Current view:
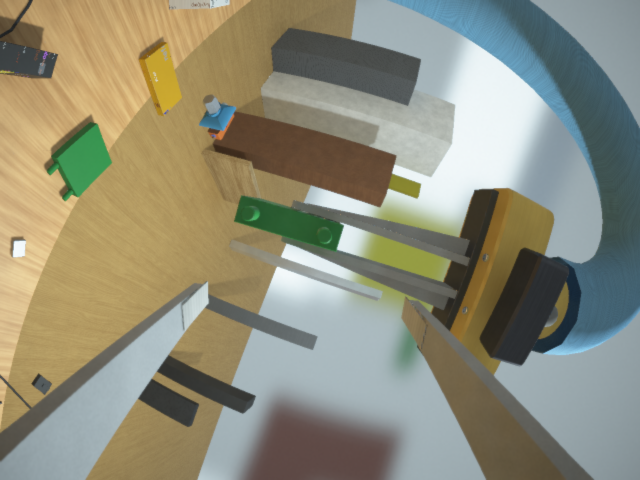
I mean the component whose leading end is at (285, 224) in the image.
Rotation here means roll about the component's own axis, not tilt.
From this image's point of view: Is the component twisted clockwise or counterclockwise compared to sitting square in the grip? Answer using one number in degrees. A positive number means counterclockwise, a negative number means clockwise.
1
